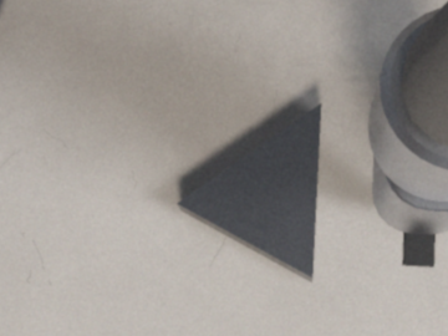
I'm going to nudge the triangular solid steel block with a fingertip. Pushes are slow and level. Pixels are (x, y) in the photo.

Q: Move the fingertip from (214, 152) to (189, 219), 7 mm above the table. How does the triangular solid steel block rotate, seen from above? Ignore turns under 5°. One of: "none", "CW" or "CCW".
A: CCW
